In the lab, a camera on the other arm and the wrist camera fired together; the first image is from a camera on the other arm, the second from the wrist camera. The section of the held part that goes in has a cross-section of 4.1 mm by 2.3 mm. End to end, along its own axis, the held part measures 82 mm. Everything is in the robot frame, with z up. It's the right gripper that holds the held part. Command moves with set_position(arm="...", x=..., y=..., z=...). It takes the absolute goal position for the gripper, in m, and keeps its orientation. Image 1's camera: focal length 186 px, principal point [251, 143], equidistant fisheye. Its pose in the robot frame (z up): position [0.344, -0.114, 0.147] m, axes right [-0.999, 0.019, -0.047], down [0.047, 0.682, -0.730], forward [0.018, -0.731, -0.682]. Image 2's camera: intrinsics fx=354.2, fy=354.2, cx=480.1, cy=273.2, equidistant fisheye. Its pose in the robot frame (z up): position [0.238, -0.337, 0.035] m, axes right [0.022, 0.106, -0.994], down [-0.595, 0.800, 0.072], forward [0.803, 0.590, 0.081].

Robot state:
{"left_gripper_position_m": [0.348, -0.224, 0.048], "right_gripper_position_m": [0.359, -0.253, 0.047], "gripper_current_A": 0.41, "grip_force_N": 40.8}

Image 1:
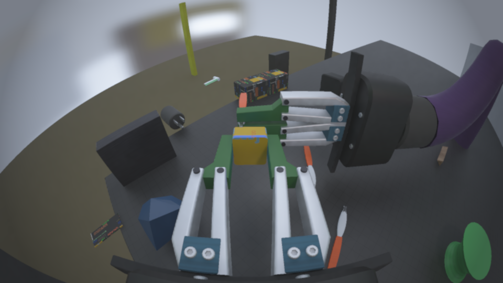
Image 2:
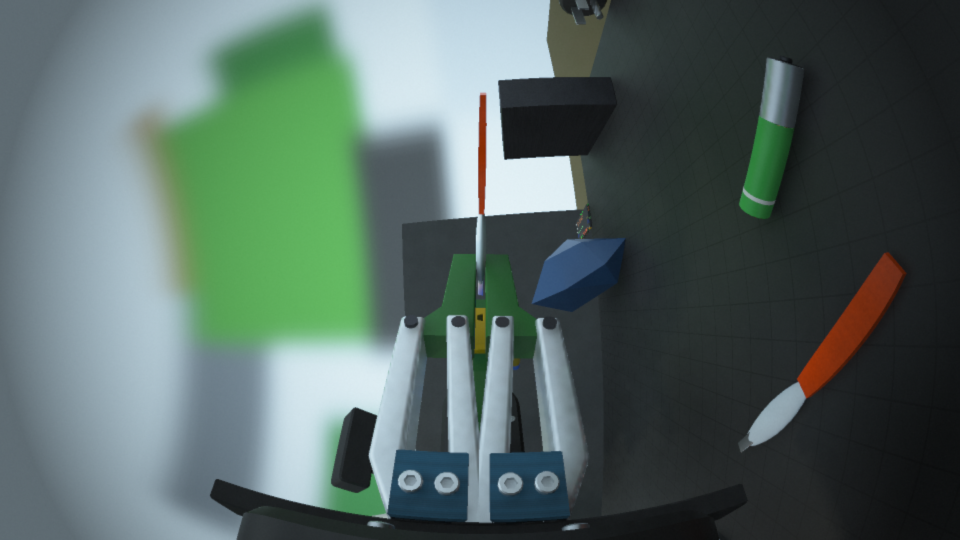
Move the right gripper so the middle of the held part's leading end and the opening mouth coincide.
set_position(arm="right", x=0.357, y=-0.241, z=0.048)
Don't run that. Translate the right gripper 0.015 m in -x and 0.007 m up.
set_position(arm="right", x=0.344, y=-0.253, z=0.054)
